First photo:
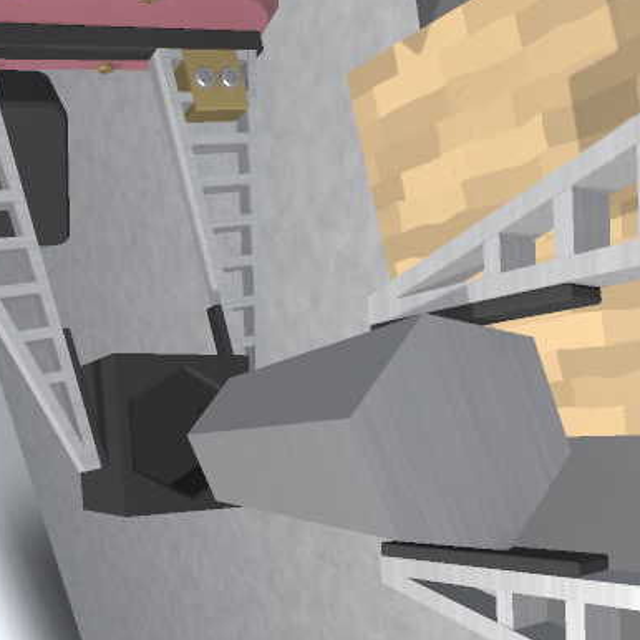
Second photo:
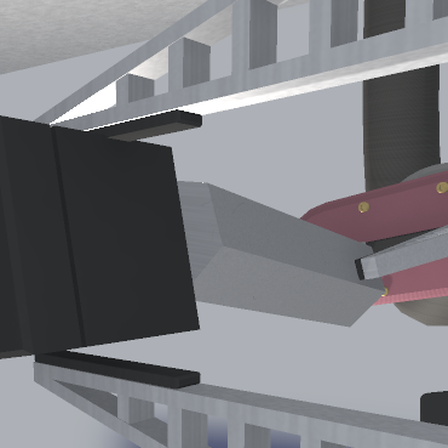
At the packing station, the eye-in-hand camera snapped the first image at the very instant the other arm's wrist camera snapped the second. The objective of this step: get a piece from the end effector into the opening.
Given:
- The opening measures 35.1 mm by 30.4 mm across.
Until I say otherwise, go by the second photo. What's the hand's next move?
Tilt the piece's tail end 9° toward the top of the picture, pivoting on its tip. Turn it 20° clockwise, as seen from its tail end. Shift the piece 0.0053 m toward the bottom of the picture and 0.0051 m nearer to the camera. Then slide it straight in.
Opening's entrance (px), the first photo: (189,433)
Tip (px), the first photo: (256,444)
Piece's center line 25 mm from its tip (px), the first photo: (287,442)
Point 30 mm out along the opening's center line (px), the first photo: (233,429)
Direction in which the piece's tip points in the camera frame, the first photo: [-0.42, -0.06, 0.91]
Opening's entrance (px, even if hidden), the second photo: (107,258)
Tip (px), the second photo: (166,236)
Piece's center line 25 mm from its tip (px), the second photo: (219,251)
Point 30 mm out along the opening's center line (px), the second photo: (183,257)
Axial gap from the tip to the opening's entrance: 0.0296 m
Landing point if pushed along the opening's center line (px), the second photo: (91,235)
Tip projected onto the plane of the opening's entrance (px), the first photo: (212,446)
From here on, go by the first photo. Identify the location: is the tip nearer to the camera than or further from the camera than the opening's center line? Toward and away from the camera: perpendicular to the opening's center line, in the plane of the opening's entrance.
Further
